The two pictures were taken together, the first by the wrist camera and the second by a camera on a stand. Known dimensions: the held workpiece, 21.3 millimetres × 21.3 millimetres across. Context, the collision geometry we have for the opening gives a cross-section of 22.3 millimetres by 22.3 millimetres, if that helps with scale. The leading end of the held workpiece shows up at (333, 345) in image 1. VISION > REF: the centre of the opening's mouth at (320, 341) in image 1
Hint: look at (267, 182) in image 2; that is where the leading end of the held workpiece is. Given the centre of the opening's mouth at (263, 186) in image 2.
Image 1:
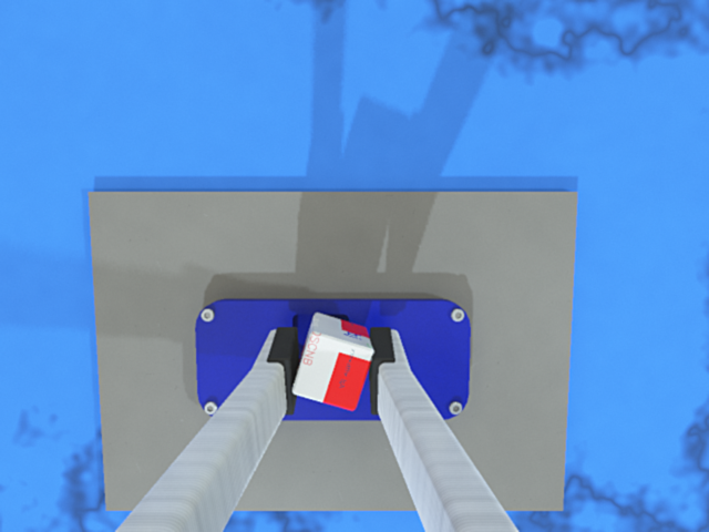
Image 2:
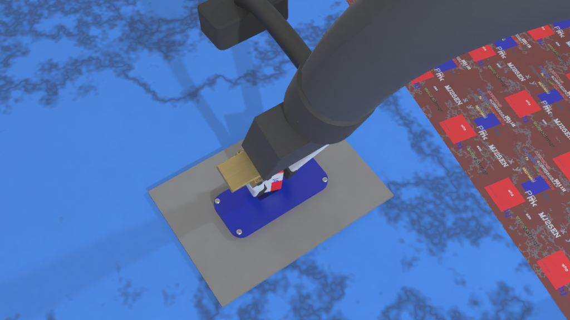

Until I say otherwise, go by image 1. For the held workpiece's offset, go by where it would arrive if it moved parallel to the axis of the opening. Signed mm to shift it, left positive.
5.0 mm
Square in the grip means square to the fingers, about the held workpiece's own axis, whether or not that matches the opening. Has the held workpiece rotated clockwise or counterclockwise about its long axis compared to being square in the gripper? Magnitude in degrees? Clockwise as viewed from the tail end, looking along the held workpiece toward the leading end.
18° clockwise
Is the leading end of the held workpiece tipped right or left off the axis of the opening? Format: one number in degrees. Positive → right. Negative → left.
-3
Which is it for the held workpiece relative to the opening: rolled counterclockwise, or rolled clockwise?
clockwise
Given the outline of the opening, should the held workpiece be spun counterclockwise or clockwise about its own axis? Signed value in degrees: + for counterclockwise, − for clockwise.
18
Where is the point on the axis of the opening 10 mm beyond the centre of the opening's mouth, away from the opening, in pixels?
(318, 349)
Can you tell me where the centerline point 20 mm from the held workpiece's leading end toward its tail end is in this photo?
(333, 361)
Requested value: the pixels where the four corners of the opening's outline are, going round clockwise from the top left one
(292, 314), (348, 314), (348, 369), (293, 369)
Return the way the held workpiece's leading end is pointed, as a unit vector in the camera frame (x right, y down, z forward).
[-0.05, -0.09, 0.99]
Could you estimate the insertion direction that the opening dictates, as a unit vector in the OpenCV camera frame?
[0.00, -0.09, 1.00]
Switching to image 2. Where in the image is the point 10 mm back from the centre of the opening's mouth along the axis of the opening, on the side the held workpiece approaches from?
(263, 181)
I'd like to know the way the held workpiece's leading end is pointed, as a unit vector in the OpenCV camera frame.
[-0.08, 0.53, 0.84]
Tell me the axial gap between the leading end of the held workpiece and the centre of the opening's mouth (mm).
4.7
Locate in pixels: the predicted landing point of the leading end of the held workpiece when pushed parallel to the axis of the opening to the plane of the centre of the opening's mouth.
(267, 184)
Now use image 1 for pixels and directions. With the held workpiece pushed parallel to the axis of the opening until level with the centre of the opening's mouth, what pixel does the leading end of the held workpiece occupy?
(333, 342)
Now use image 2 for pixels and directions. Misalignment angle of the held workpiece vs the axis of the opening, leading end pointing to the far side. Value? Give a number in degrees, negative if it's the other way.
-2
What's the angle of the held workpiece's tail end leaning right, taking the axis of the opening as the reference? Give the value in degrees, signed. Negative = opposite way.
2
